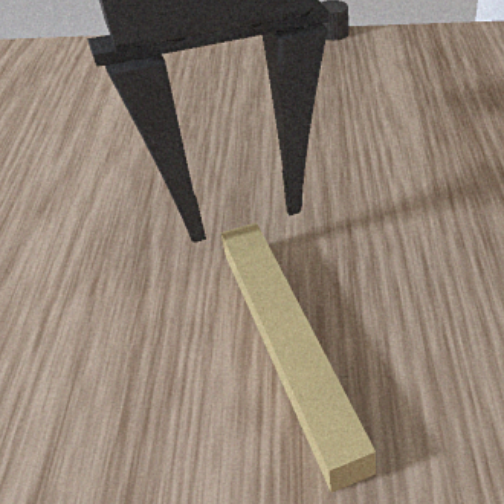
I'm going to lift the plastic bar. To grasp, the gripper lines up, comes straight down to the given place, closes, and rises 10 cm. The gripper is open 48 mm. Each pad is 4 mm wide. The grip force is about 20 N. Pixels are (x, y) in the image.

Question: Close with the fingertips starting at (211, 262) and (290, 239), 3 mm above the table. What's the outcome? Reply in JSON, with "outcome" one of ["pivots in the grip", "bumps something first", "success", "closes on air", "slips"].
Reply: {"outcome": "success"}
